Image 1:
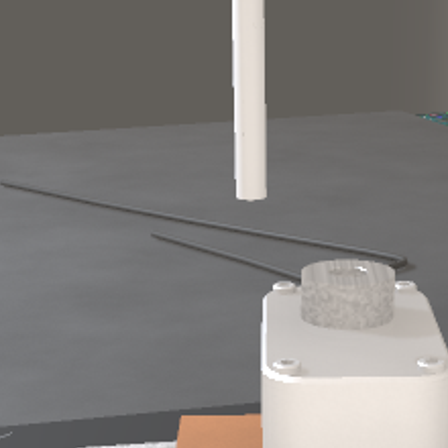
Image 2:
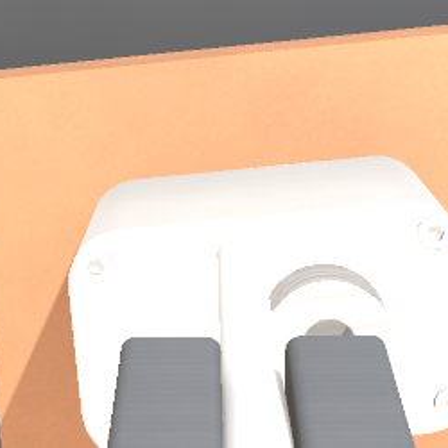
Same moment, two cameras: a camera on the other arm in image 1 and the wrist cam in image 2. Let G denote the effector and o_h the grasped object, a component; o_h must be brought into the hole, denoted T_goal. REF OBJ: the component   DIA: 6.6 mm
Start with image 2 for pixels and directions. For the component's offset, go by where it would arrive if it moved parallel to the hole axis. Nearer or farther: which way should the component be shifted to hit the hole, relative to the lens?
Farther

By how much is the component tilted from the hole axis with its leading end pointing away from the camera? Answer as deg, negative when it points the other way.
0

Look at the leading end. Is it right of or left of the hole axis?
left

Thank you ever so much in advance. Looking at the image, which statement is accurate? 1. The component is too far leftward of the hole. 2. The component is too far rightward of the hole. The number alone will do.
1

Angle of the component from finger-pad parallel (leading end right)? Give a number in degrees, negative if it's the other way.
0
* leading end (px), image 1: (251, 196)
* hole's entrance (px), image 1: (348, 271)
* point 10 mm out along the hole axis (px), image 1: (348, 229)
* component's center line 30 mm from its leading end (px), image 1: (248, 52)
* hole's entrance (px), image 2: (329, 346)
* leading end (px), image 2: (239, 254)
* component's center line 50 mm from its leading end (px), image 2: (250, 370)
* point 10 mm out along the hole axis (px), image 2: (335, 367)
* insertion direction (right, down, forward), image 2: [0.01, -0.03, 1.00]
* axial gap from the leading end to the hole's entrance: 21 mm
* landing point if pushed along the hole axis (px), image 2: (236, 222)
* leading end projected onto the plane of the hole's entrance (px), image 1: (252, 288)
